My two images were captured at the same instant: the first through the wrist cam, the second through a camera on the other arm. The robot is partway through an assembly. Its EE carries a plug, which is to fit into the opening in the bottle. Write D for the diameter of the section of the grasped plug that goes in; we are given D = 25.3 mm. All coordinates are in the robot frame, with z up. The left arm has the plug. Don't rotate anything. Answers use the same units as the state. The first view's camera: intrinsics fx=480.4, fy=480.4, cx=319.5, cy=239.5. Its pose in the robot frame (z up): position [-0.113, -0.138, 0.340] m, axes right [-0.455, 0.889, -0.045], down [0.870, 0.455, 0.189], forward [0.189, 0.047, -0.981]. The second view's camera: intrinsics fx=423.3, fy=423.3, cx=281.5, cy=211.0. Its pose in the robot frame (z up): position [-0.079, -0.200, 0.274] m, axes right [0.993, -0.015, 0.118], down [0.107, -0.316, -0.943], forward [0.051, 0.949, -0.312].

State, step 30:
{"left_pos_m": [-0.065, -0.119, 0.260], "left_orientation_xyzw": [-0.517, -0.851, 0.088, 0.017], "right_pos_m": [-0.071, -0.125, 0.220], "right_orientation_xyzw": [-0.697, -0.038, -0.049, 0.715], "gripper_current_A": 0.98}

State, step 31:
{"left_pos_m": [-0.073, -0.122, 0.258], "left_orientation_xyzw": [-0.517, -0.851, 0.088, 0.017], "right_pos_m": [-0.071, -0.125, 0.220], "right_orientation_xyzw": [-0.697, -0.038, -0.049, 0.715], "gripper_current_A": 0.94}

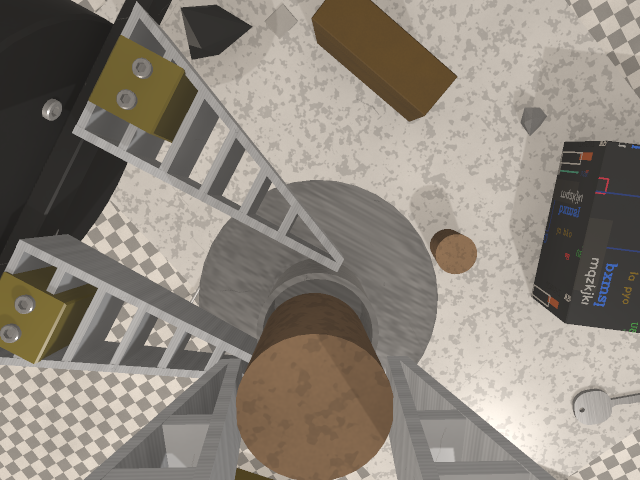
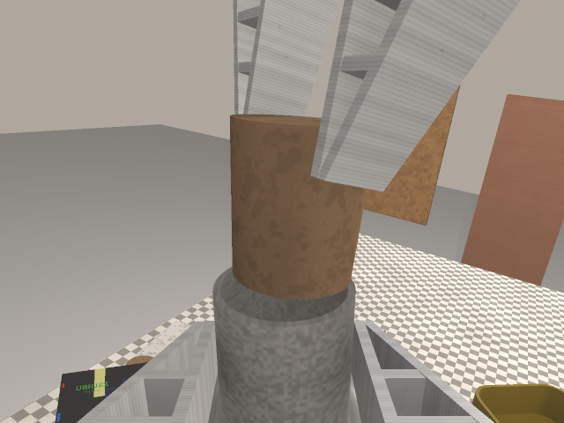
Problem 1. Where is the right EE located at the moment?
[-0.071, -0.125, 0.220]
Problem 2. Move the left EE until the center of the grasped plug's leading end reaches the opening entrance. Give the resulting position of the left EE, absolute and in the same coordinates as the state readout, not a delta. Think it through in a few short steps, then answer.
Now at [-0.073, -0.122, 0.258]
Move by [-0.001, 0.000, -0.003]
x: -0.073 - 0.001 = -0.074
y: -0.122 + 0.000 = -0.122
z: 0.258 - 0.003 = 0.255
Final answer: [-0.074, -0.122, 0.255]
